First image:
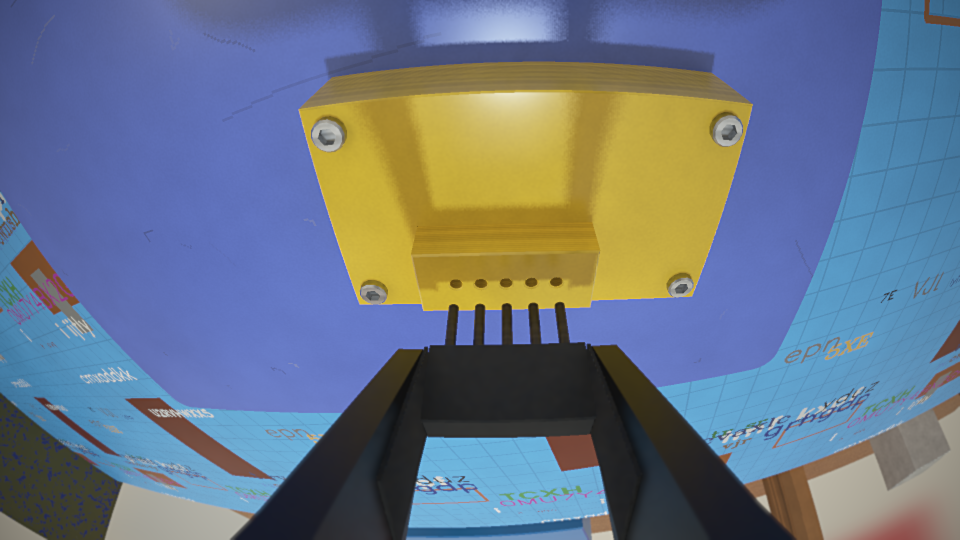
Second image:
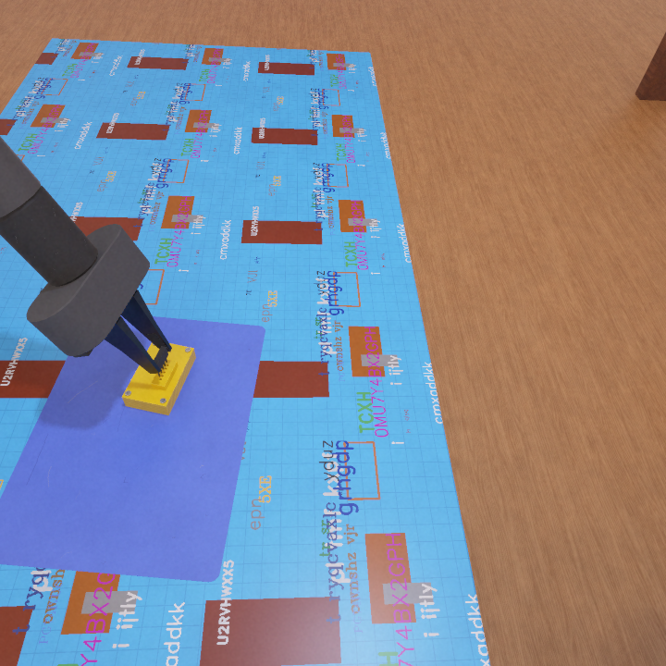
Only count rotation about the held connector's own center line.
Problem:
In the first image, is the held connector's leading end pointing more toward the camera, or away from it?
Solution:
Away
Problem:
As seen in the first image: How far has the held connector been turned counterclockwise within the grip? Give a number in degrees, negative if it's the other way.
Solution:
0
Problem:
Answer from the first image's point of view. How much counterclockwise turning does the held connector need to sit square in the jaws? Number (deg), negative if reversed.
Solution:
0
